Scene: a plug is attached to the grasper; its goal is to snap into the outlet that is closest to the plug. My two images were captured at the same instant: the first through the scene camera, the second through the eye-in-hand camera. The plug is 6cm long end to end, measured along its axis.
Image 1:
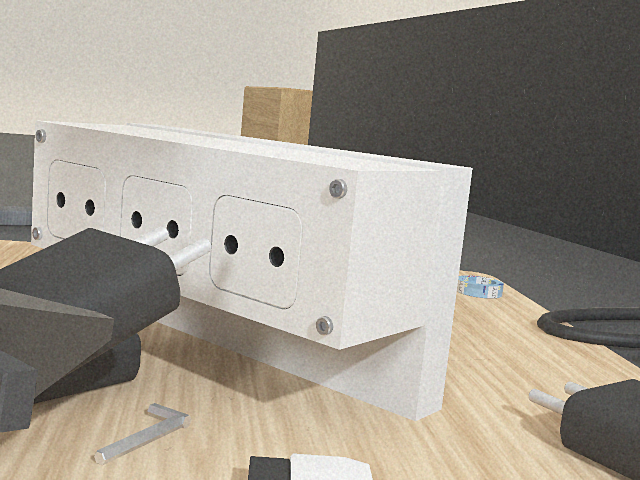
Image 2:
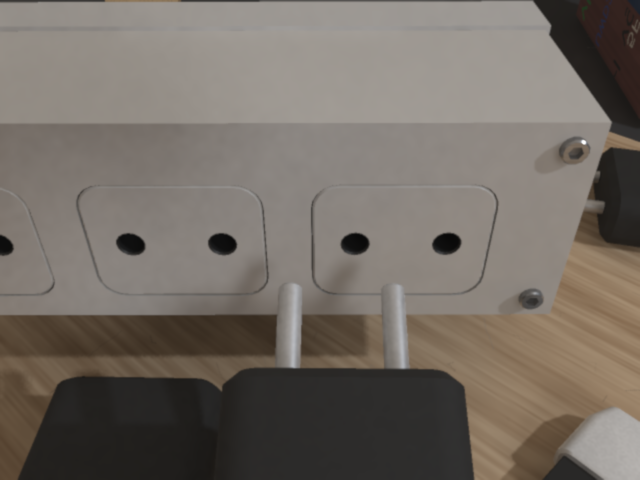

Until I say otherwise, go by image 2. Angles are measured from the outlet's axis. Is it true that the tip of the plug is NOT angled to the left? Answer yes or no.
yes

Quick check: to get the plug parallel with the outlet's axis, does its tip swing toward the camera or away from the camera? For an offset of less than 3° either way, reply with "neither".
away

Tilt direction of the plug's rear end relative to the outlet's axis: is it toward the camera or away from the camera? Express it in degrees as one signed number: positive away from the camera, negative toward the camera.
20

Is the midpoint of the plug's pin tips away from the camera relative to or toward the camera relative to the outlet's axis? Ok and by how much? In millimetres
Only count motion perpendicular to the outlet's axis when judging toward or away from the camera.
4.0 mm toward

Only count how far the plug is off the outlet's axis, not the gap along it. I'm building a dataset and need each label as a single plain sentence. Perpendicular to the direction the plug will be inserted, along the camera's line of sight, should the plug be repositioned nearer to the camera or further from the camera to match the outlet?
It should be repositioned further from the camera.

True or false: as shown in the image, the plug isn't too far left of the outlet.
False

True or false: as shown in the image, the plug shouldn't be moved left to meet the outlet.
True
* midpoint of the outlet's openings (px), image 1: x=253, y=250
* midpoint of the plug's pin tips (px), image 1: x=185, y=238
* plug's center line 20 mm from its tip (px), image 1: x=131, y=267
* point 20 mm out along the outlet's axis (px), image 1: x=202, y=256
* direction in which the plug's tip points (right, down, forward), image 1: [0.64, -0.40, 0.66]
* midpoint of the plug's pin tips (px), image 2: x=341, y=286
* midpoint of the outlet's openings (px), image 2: x=400, y=244
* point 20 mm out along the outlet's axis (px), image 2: x=411, y=313
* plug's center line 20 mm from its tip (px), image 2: x=342, y=392
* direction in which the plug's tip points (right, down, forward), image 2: [0.01, -0.86, 0.51]
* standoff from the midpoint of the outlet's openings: 15.4 mm
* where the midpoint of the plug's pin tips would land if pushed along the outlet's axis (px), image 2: x=339, y=234
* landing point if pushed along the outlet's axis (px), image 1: x=224, y=234

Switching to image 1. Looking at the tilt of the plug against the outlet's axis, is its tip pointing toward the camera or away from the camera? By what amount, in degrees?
6° toward
